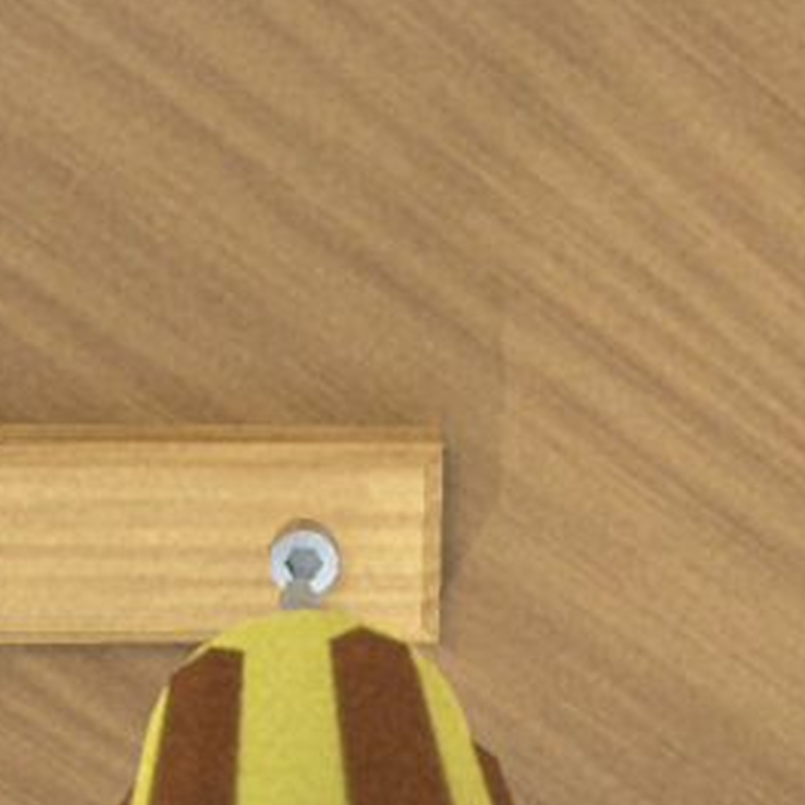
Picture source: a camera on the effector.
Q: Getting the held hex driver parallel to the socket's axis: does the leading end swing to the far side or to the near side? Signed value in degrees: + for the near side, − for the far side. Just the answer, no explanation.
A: 5
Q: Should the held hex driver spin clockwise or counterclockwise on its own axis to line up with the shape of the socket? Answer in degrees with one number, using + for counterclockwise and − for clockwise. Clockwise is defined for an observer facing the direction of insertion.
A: 0
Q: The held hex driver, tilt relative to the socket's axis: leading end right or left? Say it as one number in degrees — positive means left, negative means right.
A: 1
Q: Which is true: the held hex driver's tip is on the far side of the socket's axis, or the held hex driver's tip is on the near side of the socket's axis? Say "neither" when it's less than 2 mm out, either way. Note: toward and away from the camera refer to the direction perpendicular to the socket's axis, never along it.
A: neither
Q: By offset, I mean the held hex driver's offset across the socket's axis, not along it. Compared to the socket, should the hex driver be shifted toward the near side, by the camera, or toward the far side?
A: Toward the near side, 1.2 mm.
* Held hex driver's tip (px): (298, 594)
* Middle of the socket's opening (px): (303, 563)
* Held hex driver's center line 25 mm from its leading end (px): (302, 671)
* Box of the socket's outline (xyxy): [285, 547, 322, 580]
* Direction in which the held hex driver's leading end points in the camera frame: [-0.02, -0.28, 0.96]
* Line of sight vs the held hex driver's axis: 13°
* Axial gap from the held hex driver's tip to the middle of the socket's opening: 5.3 mm
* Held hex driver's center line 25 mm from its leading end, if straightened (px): (297, 696)
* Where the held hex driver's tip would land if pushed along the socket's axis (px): (298, 576)
